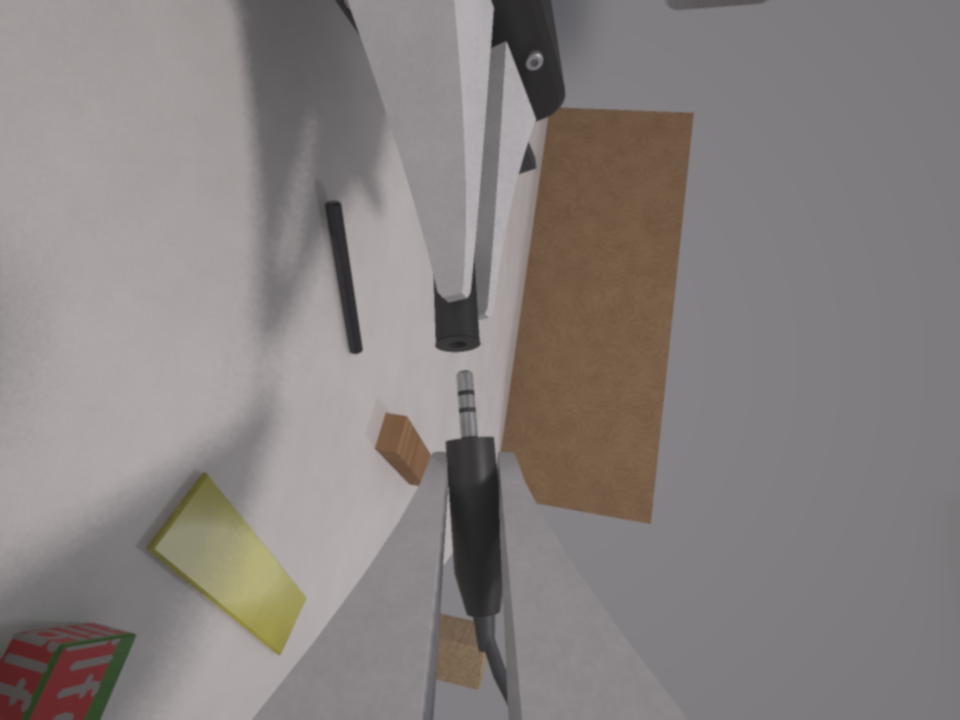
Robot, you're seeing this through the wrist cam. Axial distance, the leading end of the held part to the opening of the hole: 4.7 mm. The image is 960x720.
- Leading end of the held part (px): (464, 371)
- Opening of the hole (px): (457, 344)
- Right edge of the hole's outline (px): (467, 344)
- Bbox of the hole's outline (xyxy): [448, 341, 467, 347]
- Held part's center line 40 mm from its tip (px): (481, 581)
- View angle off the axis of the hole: 70.2 degrees
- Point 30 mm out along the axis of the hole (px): (465, 498)
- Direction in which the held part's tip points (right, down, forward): [-0.09, -0.96, 0.26]
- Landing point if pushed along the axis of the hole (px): (463, 350)

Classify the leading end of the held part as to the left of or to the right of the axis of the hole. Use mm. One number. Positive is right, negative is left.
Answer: 1.0

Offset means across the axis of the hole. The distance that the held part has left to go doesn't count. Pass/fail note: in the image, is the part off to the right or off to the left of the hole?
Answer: Off to the right

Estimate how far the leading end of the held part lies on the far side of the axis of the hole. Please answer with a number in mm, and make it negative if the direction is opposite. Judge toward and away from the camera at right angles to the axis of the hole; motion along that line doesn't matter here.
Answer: 3.6

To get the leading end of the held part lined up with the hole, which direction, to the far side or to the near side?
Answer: Near side

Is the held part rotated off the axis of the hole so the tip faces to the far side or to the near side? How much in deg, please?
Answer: Near side, 2.8 degrees
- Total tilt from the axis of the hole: 3.1 degrees
